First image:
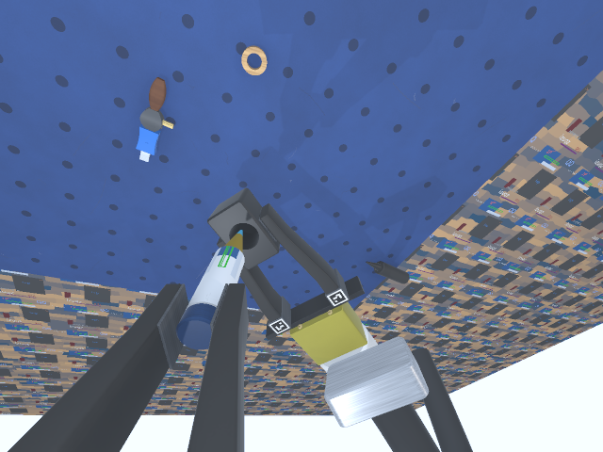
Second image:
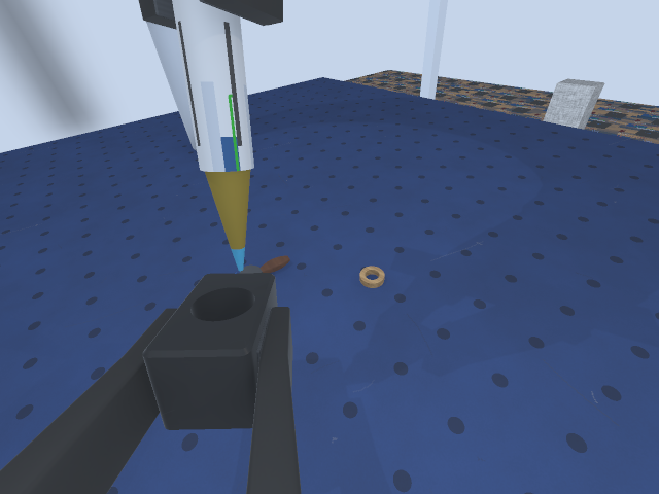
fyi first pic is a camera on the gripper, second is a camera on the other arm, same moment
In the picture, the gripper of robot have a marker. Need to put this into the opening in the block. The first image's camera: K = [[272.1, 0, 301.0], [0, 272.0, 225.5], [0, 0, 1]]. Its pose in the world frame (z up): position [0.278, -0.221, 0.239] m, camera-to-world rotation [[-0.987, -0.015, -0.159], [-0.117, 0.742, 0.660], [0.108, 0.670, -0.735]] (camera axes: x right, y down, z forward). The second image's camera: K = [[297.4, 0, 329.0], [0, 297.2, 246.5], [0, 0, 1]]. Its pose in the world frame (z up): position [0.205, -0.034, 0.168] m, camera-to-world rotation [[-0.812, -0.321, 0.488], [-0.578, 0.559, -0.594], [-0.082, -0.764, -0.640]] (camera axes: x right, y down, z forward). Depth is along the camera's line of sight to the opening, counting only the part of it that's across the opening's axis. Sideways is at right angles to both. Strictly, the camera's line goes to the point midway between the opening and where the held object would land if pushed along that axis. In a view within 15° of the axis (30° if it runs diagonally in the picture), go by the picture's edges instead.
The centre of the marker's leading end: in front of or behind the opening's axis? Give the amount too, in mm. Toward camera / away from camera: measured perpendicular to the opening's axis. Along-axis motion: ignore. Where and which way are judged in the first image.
in front, 9 mm

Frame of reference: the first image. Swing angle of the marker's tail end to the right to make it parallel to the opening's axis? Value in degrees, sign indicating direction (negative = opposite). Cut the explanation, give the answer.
0

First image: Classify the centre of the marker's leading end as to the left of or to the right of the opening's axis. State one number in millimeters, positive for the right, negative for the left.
-4

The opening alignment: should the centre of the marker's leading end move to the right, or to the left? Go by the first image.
right

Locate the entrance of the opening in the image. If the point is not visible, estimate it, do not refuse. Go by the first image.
(244, 236)

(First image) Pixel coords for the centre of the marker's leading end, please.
(241, 230)

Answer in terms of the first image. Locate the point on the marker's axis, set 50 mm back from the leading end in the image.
(225, 267)

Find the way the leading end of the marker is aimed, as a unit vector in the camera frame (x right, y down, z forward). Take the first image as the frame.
[-0.02, -0.42, 0.91]

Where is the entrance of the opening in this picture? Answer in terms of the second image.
(223, 302)

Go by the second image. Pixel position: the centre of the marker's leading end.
(240, 269)

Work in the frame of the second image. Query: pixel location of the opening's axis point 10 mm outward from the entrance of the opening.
(220, 280)

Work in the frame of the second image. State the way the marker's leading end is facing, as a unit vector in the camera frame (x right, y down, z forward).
[0.00, 0.93, 0.38]

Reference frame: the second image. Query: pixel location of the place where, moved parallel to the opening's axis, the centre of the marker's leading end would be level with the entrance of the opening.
(243, 291)

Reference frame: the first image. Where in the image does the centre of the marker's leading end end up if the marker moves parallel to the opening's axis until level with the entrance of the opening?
(243, 225)
